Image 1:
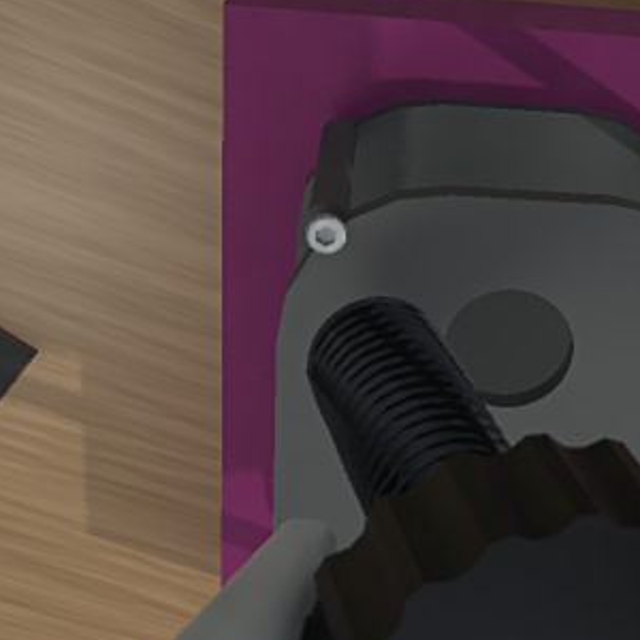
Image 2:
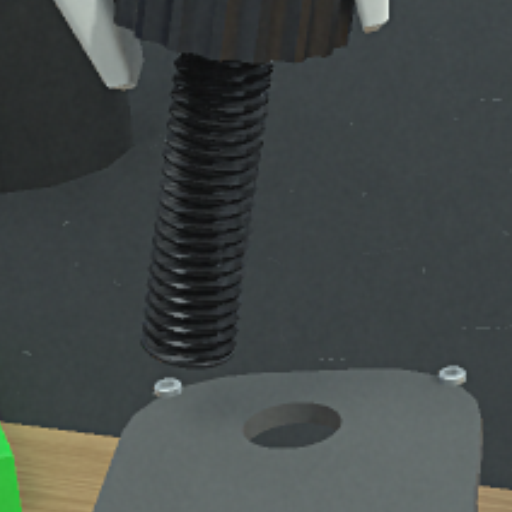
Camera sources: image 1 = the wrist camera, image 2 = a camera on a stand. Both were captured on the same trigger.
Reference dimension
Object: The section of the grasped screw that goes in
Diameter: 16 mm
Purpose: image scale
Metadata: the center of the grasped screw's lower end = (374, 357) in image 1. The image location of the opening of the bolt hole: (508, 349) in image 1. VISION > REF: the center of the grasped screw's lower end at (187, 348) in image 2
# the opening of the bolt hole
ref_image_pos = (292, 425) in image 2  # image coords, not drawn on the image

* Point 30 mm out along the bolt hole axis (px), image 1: (526, 465)
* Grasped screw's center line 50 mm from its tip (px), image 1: (496, 593)
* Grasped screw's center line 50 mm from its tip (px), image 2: (223, 64)
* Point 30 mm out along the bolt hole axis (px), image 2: (273, 257)
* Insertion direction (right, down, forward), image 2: [0.09, 0.95, 0.31]
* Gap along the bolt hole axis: 12.7 mm
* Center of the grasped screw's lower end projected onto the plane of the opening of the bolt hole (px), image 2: (196, 417)
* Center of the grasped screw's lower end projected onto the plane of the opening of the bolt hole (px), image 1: (376, 313)
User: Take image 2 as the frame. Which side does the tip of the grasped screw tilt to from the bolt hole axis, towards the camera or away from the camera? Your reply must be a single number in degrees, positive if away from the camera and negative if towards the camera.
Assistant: 2
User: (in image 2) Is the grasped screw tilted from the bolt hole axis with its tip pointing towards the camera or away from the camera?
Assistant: Away
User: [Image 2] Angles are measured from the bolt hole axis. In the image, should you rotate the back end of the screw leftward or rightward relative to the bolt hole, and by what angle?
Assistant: Leftward, 13°
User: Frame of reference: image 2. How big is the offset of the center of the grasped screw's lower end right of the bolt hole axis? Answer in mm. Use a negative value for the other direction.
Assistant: -15.5
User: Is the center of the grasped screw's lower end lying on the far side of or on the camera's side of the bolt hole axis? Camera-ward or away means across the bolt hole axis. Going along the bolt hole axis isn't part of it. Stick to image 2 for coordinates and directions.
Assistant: Far side
